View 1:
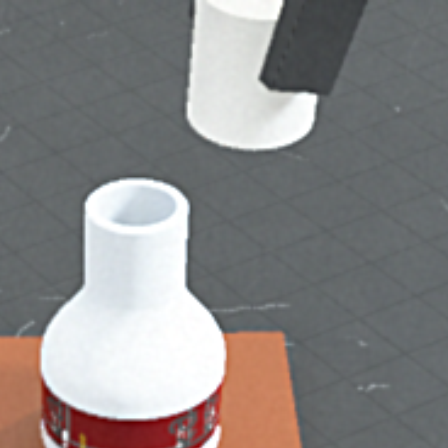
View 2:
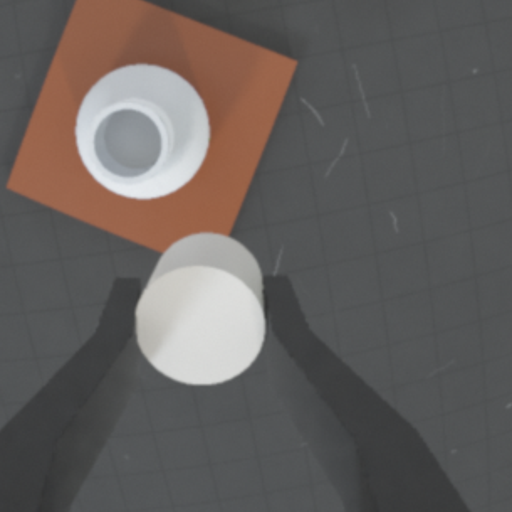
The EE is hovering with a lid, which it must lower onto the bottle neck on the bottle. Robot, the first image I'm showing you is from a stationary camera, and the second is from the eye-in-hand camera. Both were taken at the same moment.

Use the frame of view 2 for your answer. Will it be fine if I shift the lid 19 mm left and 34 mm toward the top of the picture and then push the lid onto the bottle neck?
Not yet. Tilt the lid's tail end 4° right, pivoting on its leading end. Then make that move, and push it straight on.
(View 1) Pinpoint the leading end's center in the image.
(249, 115)
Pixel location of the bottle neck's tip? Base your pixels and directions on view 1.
(136, 205)
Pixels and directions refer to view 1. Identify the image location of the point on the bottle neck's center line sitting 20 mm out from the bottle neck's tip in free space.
(139, 110)
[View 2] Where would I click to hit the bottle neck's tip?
(127, 143)
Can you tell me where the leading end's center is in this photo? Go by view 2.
(208, 284)
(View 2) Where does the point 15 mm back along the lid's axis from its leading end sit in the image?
(203, 305)
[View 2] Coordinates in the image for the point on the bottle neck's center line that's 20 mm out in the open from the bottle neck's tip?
(116, 152)
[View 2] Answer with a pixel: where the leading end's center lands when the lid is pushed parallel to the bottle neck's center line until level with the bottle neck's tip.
(208, 281)
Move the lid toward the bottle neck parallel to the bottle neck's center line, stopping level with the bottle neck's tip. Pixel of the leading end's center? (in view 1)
(248, 127)
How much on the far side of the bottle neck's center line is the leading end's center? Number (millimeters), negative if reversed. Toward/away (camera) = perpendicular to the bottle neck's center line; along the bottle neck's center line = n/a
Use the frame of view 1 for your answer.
32
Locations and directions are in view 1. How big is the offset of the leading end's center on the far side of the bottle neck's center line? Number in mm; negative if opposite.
32
